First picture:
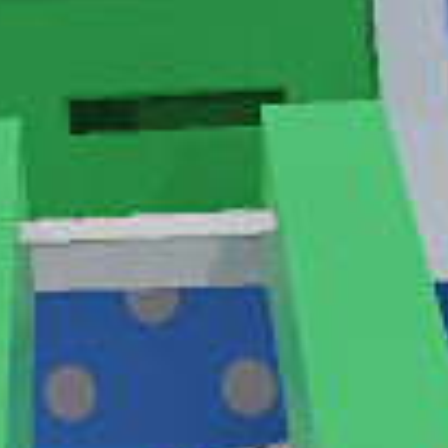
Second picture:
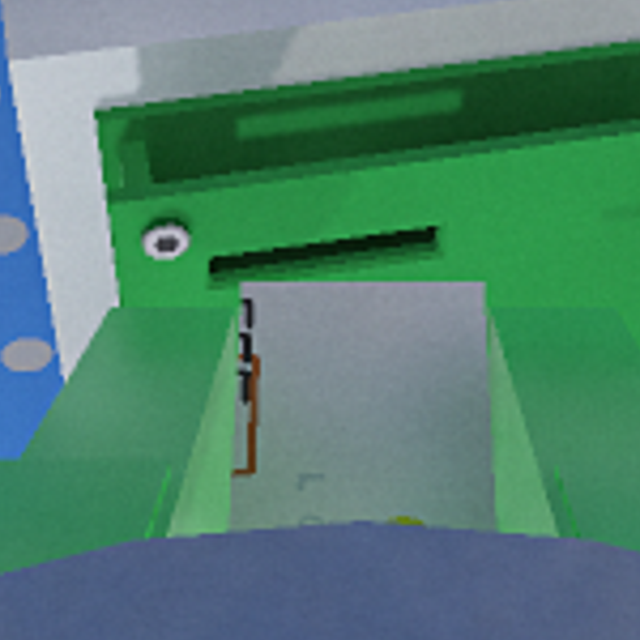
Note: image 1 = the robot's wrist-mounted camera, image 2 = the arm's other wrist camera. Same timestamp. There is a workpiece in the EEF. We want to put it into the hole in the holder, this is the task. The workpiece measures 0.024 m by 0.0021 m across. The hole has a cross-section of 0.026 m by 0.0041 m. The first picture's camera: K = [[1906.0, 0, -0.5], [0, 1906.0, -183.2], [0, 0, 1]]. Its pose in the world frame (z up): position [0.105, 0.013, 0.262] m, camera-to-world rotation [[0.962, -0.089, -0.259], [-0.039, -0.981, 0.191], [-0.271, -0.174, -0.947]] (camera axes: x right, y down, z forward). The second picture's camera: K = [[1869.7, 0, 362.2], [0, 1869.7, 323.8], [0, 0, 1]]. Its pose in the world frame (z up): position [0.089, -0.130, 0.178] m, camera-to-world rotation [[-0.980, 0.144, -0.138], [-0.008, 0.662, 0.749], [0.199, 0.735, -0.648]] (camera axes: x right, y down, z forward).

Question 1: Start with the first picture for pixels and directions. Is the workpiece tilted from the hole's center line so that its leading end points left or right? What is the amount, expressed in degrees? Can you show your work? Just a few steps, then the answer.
Leading end at (147, 231)
30 mm back along its center line: (146, 227)
If it were straight, that would be at (83, 241)
The difference has a component of 61.9 px right
At about 10.48 px/mm, that's 61.9 / 10.48 = 5.9 mm
Its tail end leans asin(5.9 / 30) = 11° that way, so its leading end points left
Answer: Left, 11°

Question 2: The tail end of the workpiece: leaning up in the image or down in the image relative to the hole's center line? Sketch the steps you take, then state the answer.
Leading end at (147, 231)
30 mm back along its center line: (146, 227)
If it were straight, that would be at (83, 241)
The difference has a component of 14.5 px up in the image
At about 10.95 px/mm, that's 14.5 / 10.95 = 1.3 mm
Its tail end leans asin(1.3 / 30) = 2° that way, so its leading end points down in the image
Answer: Up

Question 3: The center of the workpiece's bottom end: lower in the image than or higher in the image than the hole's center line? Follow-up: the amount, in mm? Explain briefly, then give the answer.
Leading end at (147, 231), hole at (174, 112)
Gap along the axis ≈ 17.1 mm
Pushed straight in, it lands at (176, 226)
Its miss has a component of 114.6 px down in the image
Scale that way ≈ 8.65 px/mm
Offset = 114.6 / 8.65 = 13.2 mm
Answer: Lower, 13.2 mm

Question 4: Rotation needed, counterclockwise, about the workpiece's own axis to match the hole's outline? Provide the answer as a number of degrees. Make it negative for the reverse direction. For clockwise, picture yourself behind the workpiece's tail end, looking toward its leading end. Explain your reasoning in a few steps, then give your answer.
Across its leading end, its midline runs from (36, 236) to (258, 226)
Matched to the hole, that would run from (36, 235) to (258, 227)
So it's rolled about 1° counterclockwise
Answer: -1
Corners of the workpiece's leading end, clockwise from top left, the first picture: (36, 226), (257, 216), (259, 236), (37, 246)
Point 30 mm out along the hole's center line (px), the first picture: (120, 104)
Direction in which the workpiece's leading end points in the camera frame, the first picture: [0.08, 0.22, 0.97]
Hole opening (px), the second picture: (326, 257)
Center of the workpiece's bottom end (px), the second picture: (362, 287)
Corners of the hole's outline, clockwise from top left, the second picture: (209, 261), (441, 229), (439, 254), (211, 286)
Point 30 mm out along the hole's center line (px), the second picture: (382, 470)
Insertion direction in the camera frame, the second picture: [-0.20, -0.74, 0.65]
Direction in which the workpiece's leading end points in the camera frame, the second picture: [0.00, -0.77, 0.63]
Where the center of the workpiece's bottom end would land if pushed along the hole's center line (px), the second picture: (330, 170)
